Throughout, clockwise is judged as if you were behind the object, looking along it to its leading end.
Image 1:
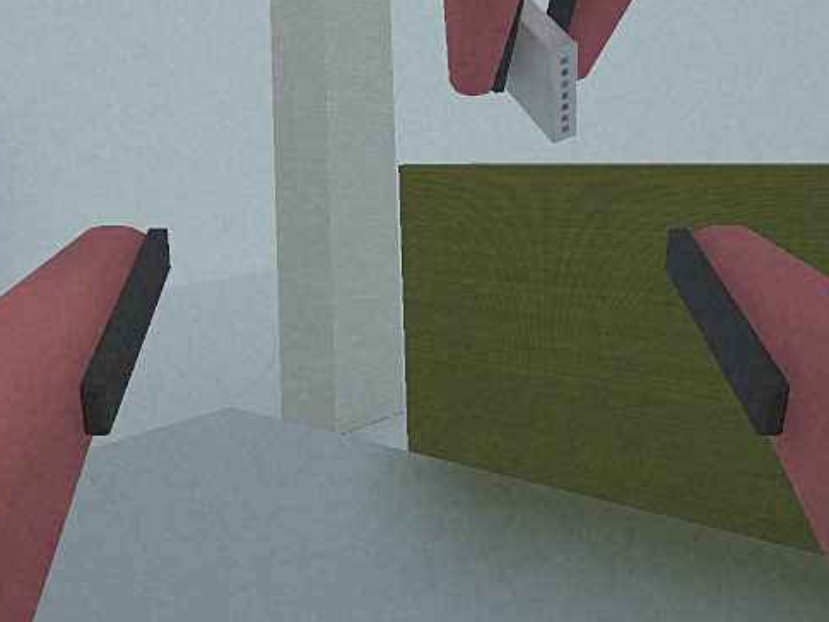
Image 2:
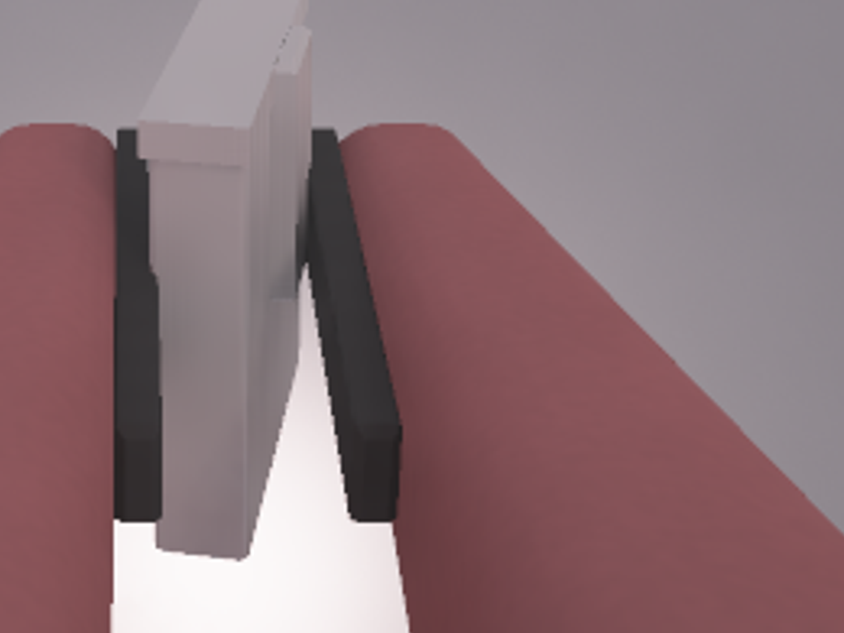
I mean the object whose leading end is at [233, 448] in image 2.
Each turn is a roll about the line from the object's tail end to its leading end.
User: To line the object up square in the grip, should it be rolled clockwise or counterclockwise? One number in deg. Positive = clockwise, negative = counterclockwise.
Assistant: -13
